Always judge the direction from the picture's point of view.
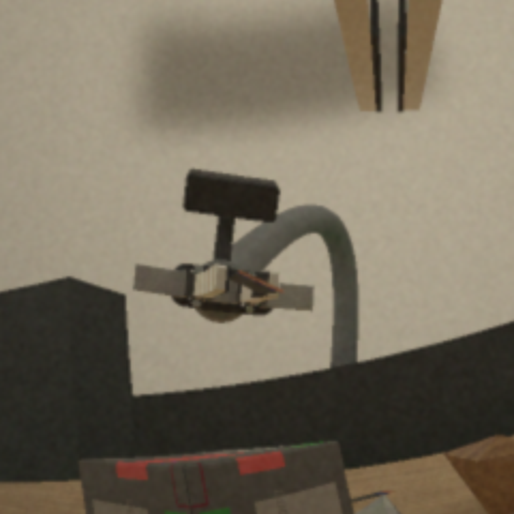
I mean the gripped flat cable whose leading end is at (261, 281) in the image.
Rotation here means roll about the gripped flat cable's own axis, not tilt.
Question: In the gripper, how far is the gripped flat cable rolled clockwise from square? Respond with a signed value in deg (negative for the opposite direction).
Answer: +19.0
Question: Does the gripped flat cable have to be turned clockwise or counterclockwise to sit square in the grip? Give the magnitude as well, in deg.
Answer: 19.0° counterclockwise
